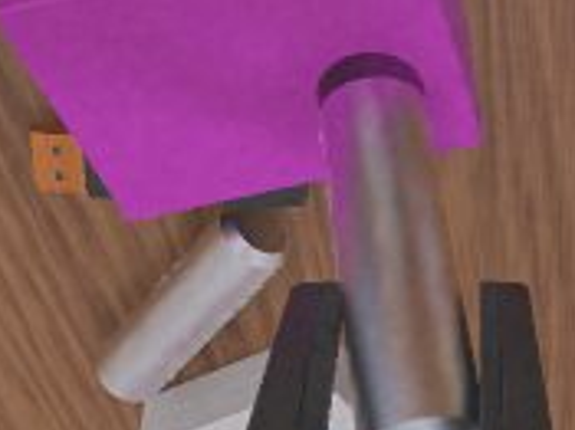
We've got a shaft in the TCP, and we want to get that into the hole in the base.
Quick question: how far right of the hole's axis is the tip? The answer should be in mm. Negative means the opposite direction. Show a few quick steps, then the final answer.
Tip at [371, 103], hole at [370, 94]
Gap along the axis ≈ 2.1 mm
Pushed straight in, it lands at [370, 94]
Its miss has a component of 0.2 px right
Scale that way ≈ 6.94 px/mm
Offset = 0.2 / 6.94 = 0.0 mm
So: 0.0

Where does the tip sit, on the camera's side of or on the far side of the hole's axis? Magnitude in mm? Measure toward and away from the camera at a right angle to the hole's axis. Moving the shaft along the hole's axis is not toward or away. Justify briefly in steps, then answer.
Tip at [371, 103], hole at [370, 94]
Gap along the axis ≈ 2.1 mm
Pushed straight in, it lands at [370, 94]
Its miss has a component of 0.7 px towards the camera
Scale that way ≈ 5.31 px/mm
Offset = 0.7 / 5.31 = 0.1 mm
So: camera's side, 0.1 mm

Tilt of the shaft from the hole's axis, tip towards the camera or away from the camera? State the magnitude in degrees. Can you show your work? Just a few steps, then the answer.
Tip at [371, 103]
50 mm back along its center line: [420, 421]
If it were straight, that would be at [380, 393]
The difference has a component of 35.4 px away from the camera
At about 4.96 px/mm, that's 35.4 / 4.96 = 7.1 mm
Its back end leans asin(7.1 / 50) = 8° that way, so its tip points towards the camera
So: towards, 8 degrees
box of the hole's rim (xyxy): [316, 52, 424, 134]
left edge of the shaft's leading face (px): [331, 107]
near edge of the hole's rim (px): [369, 52]
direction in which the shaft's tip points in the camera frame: [-0.17, -0.80, 0.58]
